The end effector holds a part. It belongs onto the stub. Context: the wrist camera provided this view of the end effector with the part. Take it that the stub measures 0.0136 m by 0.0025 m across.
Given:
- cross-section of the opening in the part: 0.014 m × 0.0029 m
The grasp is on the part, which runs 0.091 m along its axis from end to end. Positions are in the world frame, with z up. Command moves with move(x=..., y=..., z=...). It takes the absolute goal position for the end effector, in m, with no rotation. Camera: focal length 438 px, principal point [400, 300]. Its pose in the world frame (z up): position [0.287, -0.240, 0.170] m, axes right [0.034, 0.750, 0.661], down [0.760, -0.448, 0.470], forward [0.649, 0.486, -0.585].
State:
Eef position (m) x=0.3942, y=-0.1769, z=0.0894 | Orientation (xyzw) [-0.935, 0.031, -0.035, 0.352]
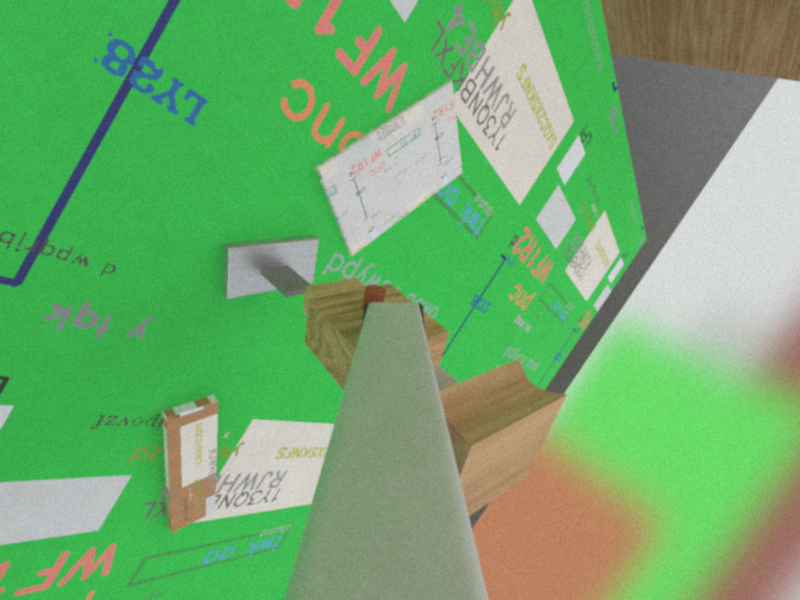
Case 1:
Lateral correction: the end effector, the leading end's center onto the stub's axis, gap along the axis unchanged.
move(x=0.4050, y=-0.1792, z=0.0894)
